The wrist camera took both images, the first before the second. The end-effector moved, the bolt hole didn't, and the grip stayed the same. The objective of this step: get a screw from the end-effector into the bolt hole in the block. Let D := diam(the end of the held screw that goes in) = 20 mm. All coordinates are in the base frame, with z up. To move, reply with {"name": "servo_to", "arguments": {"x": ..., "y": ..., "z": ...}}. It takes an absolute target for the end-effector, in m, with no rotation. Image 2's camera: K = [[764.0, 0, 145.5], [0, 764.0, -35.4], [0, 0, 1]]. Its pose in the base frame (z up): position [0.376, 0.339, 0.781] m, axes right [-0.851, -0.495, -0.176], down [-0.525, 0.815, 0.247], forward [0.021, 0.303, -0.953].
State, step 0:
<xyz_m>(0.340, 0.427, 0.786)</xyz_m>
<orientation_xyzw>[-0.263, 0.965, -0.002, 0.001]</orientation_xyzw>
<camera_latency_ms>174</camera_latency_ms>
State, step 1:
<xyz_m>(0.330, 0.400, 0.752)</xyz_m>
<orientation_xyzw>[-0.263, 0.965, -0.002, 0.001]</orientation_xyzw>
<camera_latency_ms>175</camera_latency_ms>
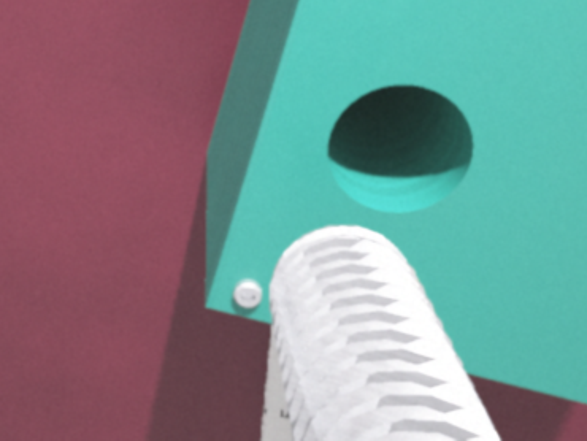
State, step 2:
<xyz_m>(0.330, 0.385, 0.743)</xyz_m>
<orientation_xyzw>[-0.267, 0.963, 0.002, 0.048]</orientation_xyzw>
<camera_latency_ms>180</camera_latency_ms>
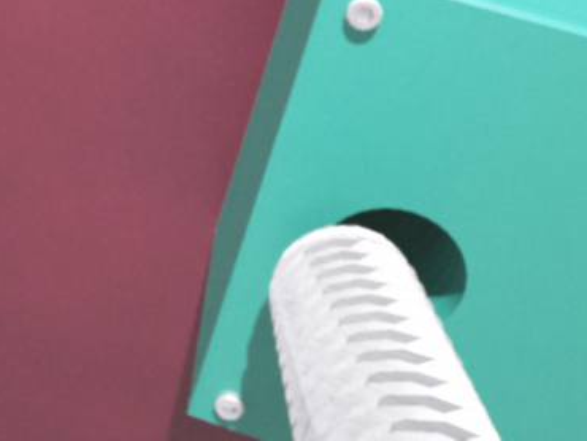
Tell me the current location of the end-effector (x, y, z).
(0.330, 0.385, 0.743)
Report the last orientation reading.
[-0.267, 0.963, 0.002, 0.048]
